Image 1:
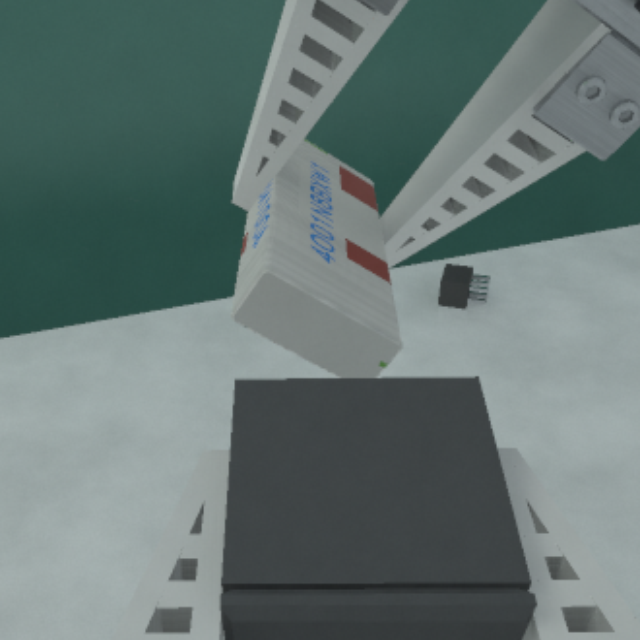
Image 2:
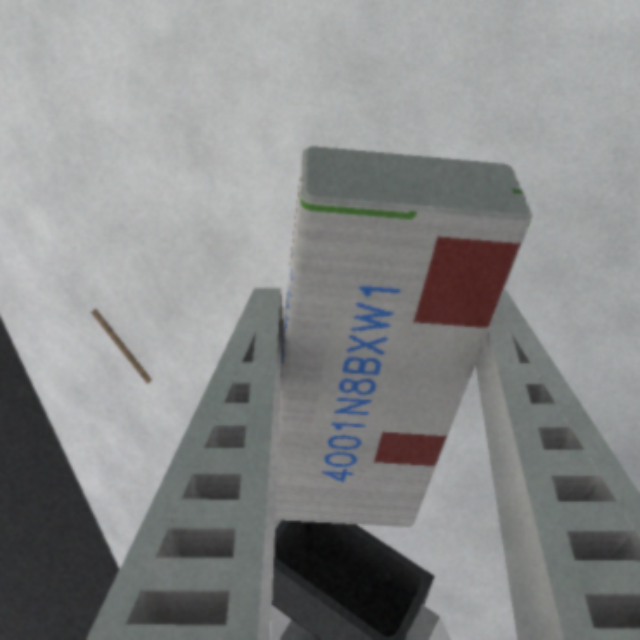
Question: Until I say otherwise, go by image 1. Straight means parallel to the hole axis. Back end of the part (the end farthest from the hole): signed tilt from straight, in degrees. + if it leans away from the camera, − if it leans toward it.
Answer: 10°

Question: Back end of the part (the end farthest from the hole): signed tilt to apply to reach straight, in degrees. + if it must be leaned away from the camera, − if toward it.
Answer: -10°

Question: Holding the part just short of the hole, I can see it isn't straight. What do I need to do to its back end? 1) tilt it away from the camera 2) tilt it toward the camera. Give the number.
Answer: 2

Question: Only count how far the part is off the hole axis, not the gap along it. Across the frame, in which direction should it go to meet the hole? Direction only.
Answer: right

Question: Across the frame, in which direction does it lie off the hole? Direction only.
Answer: left

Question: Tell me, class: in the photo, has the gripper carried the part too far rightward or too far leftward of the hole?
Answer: It has carried it too far leftward.

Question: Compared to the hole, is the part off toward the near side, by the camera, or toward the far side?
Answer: Toward the far side, 3.4 mm.

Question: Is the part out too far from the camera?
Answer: Yes
